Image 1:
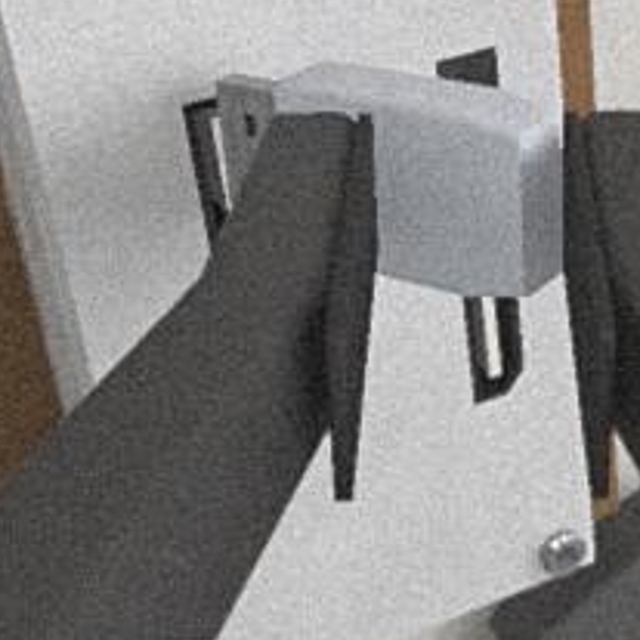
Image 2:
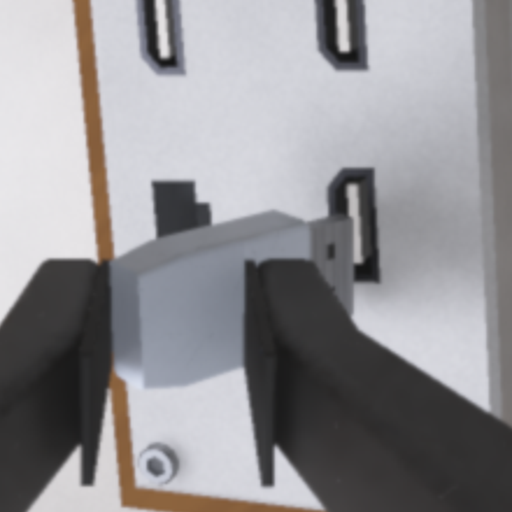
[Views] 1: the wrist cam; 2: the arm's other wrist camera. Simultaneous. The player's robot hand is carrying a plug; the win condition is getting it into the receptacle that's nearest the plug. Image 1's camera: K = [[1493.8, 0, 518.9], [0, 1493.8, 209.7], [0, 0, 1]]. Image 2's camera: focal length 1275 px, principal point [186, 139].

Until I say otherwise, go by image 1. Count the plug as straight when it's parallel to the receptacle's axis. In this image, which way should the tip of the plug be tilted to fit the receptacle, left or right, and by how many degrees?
Right, 31 degrees
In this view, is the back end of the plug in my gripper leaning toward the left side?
No
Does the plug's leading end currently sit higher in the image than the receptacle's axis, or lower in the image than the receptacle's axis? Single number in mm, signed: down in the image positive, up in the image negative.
-4.5
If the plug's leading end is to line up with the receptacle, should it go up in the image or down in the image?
down
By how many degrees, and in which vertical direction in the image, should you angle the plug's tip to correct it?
3° up
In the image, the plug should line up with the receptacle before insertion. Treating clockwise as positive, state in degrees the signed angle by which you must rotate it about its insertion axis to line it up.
-5°
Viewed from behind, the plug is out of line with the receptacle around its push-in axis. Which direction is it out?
Clockwise
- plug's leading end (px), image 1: [236, 141]
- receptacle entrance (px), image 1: [229, 171]
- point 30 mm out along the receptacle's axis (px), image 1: [331, 298]
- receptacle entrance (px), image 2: [353, 225]
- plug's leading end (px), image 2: [344, 262]
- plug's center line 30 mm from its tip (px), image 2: [162, 314]
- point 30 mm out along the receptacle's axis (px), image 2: [278, 287]
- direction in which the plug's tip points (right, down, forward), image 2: [0.82, -0.17, 0.54]
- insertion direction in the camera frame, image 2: [0.41, -0.19, 0.89]
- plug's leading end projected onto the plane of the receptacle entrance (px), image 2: [351, 255]
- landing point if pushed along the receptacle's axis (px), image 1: [227, 130]
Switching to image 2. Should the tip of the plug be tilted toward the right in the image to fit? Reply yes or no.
no
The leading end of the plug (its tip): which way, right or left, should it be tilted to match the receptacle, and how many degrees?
Left, 31°
